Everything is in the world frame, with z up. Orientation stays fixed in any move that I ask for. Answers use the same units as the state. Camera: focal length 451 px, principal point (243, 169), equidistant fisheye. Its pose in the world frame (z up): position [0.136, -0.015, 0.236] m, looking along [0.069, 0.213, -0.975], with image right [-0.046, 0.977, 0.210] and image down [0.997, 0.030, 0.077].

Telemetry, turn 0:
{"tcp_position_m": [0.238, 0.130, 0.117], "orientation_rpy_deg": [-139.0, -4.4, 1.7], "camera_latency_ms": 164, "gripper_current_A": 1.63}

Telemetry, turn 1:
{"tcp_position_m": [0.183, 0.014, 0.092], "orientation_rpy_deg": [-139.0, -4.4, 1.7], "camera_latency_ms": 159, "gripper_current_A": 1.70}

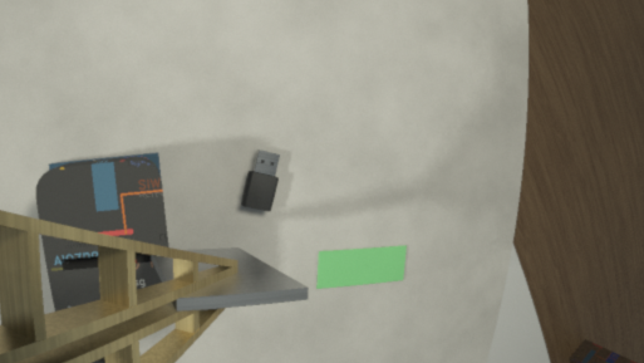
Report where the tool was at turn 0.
[0.238, 0.130, 0.117]
